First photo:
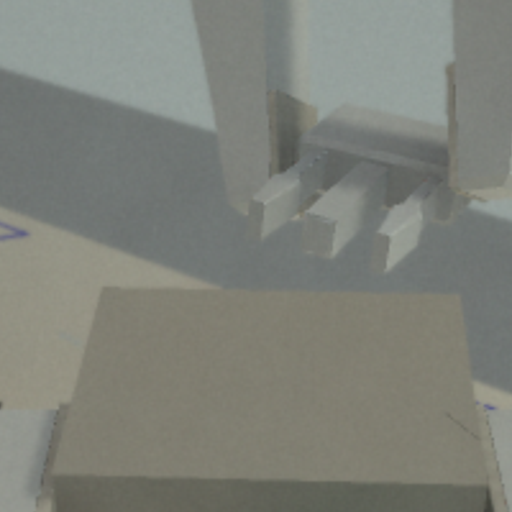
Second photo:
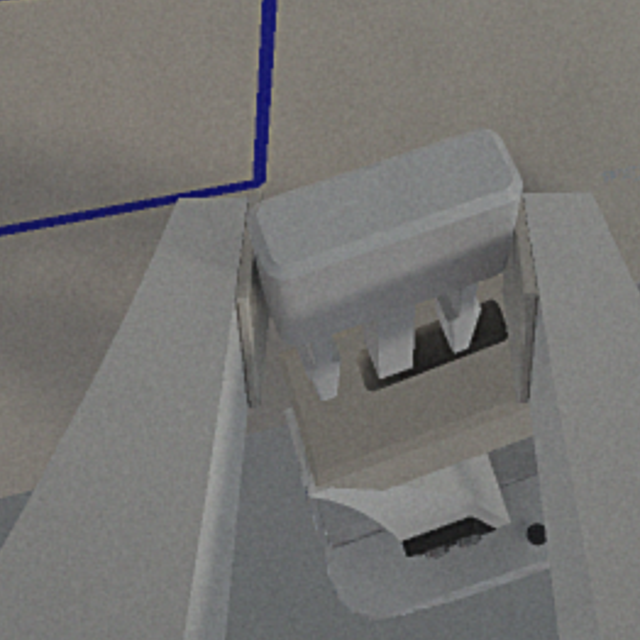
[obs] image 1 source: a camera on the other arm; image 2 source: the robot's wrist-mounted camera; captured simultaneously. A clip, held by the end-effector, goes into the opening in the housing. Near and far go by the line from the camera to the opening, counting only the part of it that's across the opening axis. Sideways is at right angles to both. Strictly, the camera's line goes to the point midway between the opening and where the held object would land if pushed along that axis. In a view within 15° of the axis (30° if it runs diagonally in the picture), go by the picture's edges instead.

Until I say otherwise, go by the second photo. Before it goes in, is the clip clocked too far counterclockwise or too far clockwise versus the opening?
counterclockwise
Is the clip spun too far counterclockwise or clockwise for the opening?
Counterclockwise
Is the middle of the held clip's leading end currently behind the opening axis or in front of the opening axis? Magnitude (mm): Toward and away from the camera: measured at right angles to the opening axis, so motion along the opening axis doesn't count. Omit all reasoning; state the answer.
in front, 3.1 mm
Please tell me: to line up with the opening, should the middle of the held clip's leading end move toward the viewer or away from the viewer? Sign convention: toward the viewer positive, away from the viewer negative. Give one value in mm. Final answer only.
-3.1
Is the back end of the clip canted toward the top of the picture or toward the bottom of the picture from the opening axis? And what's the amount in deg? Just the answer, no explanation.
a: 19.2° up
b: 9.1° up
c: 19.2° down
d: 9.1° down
a
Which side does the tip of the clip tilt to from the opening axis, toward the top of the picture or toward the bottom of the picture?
down
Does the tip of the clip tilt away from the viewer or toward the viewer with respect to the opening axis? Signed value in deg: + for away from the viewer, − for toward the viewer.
10.5
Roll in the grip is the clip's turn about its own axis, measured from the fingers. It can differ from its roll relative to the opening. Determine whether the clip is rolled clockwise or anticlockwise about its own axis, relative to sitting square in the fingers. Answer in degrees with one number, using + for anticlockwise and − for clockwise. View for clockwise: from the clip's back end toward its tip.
20.1
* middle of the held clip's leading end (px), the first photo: x=316, y=237
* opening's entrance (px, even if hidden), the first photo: x=313, y=379
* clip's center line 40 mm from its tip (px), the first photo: x=410, y=146
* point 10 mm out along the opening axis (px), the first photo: x=314, y=330
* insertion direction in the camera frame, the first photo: [-0.04, 0.61, -0.79]
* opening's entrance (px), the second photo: x=431, y=345
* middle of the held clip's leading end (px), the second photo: x=388, y=354
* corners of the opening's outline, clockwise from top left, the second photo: x=354, y=352, x=496, y=296, x=511, y=338, x=367, y=394
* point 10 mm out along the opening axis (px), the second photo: x=411, y=336
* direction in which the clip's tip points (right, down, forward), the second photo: [-0.01, 0.45, 0.89]
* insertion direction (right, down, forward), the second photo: [0.29, 0.23, 0.93]
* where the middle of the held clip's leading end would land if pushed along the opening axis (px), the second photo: x=441, y=375
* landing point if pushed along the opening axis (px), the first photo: x=314, y=346
